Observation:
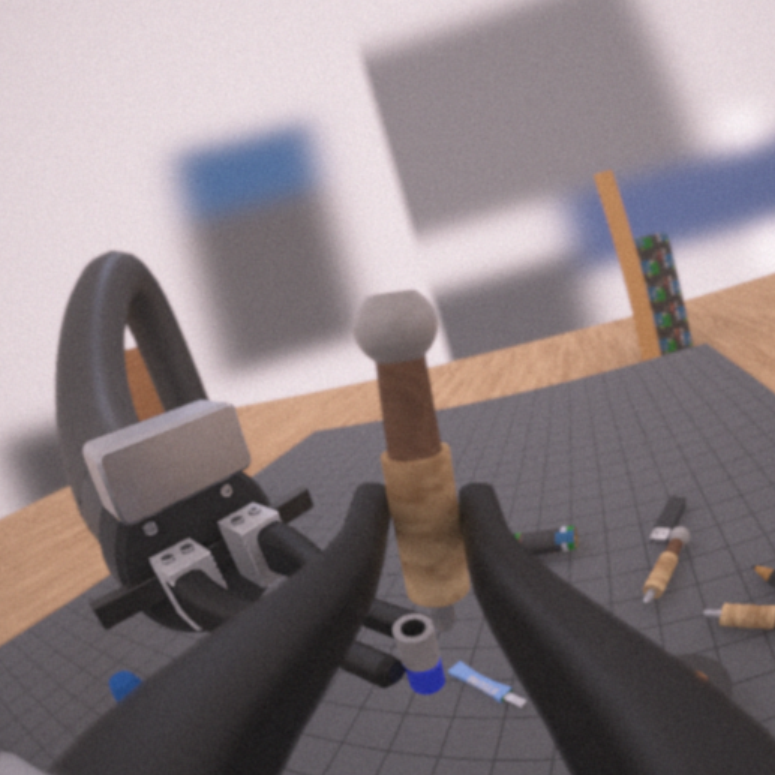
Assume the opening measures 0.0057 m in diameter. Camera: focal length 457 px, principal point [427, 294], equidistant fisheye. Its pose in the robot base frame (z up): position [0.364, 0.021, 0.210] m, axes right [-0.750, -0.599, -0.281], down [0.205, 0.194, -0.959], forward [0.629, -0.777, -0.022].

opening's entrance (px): [413, 627]
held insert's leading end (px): [445, 627]
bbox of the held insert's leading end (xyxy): [437, 622, 453, 631]
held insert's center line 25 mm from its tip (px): [427, 528]
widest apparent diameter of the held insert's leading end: 15 px
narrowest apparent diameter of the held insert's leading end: 9 px
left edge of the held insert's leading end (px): [438, 628]
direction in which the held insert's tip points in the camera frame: [0.14, 0.99, -0.02]
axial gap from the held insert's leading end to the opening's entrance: 2.3 mm
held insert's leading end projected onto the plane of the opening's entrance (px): [446, 633]
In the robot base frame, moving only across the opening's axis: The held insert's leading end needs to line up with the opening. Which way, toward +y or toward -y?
+y
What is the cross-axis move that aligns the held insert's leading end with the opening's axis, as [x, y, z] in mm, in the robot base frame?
[7.1, 2.2, 1.4]
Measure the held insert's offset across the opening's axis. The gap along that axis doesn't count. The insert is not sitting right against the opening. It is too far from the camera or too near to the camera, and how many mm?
Too near to the camera, by 3.6 mm.
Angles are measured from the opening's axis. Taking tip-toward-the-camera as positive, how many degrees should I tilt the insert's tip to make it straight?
-9 degrees
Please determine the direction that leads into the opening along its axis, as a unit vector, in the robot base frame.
[0.19, 0.00, -0.98]
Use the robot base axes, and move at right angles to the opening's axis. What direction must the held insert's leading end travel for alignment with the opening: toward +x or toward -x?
+x
